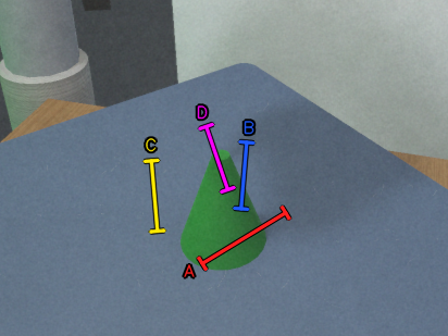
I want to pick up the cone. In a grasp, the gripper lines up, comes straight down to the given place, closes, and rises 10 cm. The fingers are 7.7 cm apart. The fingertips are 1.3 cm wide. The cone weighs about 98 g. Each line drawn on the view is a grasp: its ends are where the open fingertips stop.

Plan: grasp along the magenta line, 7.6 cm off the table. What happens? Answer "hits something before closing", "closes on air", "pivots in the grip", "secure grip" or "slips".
secure grip
